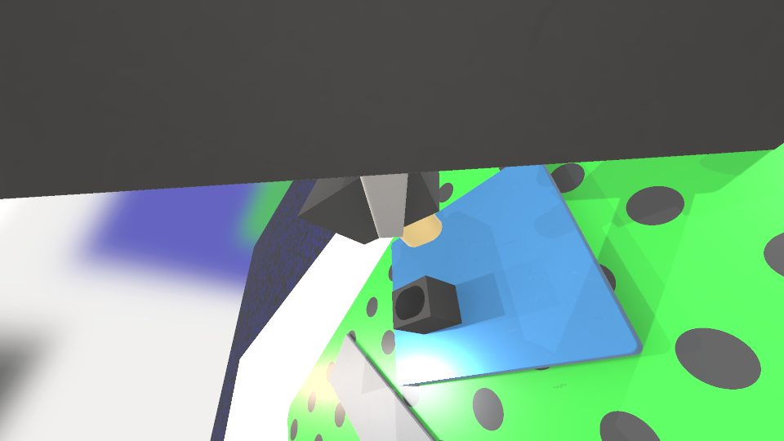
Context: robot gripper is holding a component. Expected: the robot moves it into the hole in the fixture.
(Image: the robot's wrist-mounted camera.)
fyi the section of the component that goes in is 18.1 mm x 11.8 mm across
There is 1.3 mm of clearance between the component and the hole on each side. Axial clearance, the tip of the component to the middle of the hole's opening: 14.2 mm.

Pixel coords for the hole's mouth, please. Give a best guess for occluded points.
[409, 302]
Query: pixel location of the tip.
[424, 234]
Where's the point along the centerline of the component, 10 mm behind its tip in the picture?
[410, 219]
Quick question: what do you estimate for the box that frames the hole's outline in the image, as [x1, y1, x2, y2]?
[395, 285, 424, 320]
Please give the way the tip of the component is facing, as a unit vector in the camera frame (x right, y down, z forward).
[0.61, 0.62, 0.49]
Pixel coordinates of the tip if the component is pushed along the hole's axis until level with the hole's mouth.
[446, 244]
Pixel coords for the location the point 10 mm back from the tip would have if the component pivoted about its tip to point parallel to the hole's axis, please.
[407, 226]
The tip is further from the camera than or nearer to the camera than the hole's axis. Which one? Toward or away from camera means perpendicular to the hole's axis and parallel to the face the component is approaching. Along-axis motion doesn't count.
nearer
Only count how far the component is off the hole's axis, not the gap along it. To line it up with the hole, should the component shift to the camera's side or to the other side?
the other side
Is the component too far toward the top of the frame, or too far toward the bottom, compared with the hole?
Too far toward the top
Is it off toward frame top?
Yes
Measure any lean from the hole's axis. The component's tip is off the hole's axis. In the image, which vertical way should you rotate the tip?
Up
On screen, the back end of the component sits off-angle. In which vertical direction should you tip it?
Down
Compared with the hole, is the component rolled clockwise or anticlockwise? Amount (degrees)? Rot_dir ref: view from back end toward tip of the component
0°
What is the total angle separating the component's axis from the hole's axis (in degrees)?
18°
